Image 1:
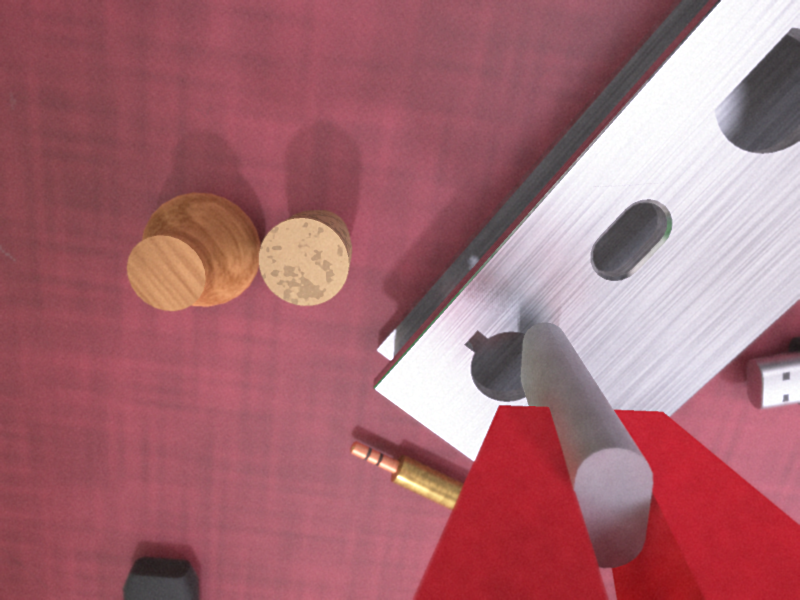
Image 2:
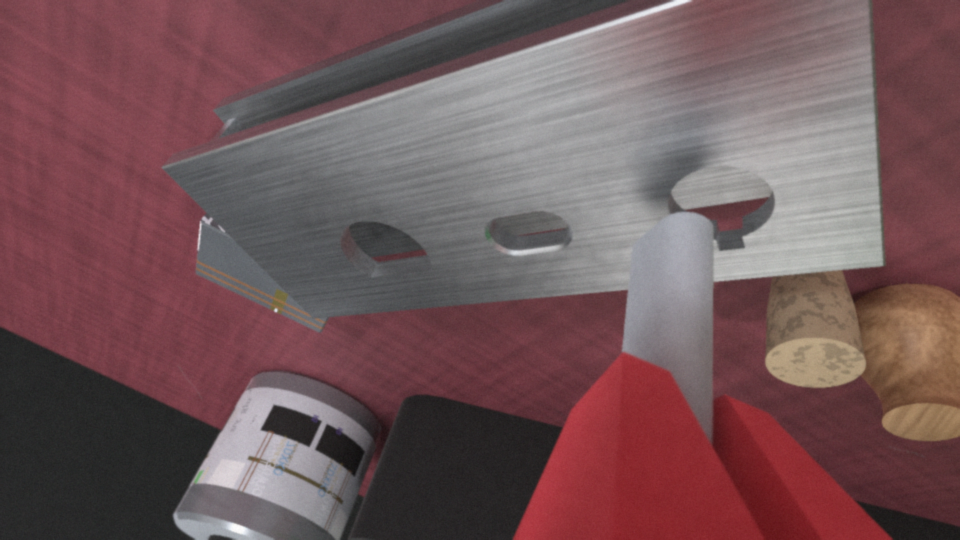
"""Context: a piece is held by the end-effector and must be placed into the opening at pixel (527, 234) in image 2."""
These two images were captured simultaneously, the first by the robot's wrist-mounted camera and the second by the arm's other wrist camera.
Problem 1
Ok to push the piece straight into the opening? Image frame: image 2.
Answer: Not yet. Swing the piece's tail end 3 degrees to the left and 6 degrees toward the viewer, pivoting on its tip. Turn it 39 degrees clockwise, as seen from its tail end. Move the piece 24.4 mm to the left and 13.4 mm away from the viewer. Then guide it straight in.
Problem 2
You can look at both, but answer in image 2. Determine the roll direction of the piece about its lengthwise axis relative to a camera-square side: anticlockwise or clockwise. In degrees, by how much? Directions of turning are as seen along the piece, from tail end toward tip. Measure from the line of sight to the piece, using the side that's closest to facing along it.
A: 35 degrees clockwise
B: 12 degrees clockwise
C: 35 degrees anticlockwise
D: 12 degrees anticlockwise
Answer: A
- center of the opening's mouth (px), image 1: (630, 241)
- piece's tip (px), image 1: (543, 359)
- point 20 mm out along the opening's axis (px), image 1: (678, 266)
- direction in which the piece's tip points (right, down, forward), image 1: [0.09, -0.25, 0.96]
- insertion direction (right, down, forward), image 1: [0.01, -0.32, 0.95]
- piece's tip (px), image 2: (671, 240)
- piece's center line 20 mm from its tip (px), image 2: (665, 350)
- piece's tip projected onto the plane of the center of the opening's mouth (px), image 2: (674, 208)
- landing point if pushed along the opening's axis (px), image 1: (534, 345)
